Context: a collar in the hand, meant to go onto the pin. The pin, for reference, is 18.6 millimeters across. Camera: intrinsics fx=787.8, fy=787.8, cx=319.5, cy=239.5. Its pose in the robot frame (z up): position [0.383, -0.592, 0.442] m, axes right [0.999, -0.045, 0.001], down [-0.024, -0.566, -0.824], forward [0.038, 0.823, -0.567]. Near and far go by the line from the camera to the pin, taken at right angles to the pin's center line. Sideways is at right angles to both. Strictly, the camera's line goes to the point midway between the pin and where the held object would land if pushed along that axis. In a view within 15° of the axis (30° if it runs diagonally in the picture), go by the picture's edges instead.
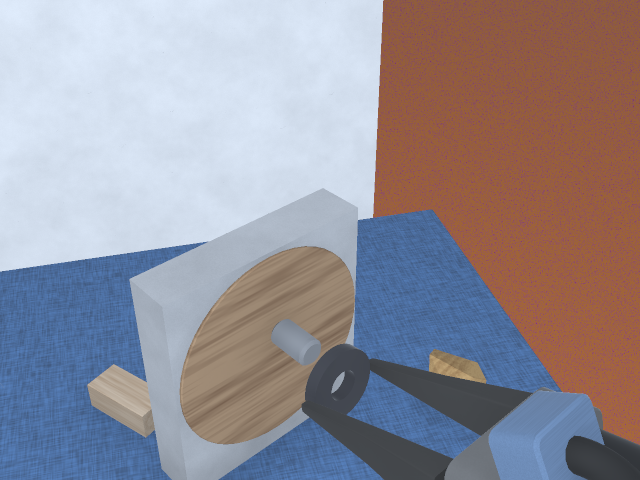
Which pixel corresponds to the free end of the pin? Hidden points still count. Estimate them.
[312, 354]
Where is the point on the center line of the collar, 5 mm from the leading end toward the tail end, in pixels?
[339, 382]
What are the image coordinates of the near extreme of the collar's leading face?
[314, 365]
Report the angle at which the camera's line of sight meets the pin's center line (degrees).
57
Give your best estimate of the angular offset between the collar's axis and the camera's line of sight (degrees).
55
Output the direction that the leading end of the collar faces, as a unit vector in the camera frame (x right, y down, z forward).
[-0.69, -0.31, 0.65]
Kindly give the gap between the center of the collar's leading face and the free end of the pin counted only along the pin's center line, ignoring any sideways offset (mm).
26
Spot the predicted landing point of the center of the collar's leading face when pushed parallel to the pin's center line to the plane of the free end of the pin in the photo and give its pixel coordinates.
[303, 356]
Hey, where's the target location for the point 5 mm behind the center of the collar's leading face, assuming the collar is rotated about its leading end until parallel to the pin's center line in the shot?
[338, 383]
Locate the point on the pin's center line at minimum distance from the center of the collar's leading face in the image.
[341, 376]
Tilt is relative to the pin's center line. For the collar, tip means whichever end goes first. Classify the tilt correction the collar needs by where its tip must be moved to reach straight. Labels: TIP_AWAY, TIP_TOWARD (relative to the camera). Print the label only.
TIP_TOWARD
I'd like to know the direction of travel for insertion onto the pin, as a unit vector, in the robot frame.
[-0.64, 0.77, 0.00]
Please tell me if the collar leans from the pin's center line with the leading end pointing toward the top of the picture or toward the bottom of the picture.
down
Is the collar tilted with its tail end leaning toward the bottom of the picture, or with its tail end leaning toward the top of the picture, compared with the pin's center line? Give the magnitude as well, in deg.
5° up
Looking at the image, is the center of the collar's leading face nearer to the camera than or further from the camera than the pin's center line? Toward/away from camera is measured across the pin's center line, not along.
nearer
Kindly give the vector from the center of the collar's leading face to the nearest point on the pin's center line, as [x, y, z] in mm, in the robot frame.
[5.2, 4.4, -2.0]
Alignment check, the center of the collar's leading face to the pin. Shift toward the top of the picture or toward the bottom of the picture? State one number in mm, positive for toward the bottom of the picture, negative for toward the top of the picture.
-4
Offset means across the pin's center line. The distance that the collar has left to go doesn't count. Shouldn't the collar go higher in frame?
Yes
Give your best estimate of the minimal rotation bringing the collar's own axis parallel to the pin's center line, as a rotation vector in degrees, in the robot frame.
[5, 4, -2]
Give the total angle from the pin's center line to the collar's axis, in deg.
7
